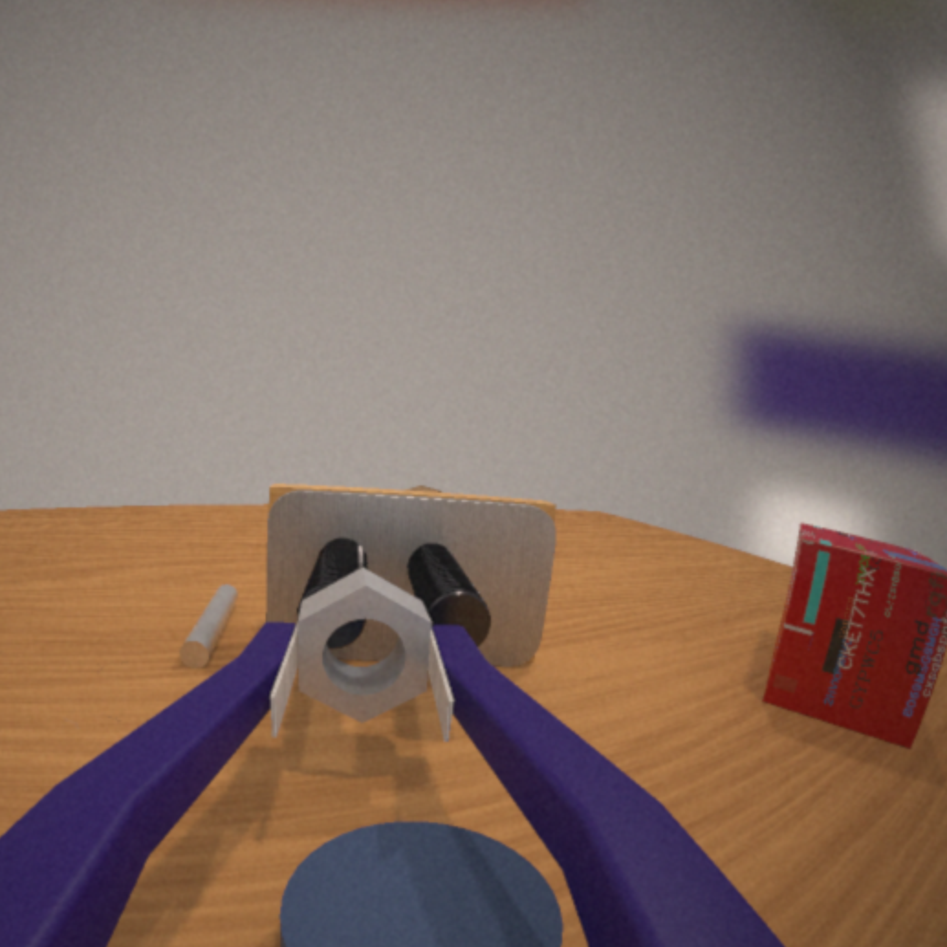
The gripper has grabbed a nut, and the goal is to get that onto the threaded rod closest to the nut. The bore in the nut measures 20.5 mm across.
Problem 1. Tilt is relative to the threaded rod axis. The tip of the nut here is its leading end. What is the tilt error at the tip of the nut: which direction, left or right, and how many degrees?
Left, 3°

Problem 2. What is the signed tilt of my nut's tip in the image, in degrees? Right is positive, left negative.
-3°

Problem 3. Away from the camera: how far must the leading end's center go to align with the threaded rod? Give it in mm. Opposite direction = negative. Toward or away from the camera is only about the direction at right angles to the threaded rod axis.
-2.5

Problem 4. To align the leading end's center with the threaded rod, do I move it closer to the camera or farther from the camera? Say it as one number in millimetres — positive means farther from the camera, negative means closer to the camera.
-2.5
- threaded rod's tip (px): [331, 617]
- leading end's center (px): [361, 632]
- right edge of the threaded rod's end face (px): [364, 621]
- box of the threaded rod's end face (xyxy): [299, 586, 364, 648]
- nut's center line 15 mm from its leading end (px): [363, 654]
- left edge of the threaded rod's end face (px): [299, 614]
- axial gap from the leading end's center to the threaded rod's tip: 2.5 mm
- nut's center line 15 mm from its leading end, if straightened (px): [360, 654]
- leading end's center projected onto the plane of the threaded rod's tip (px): [361, 629]
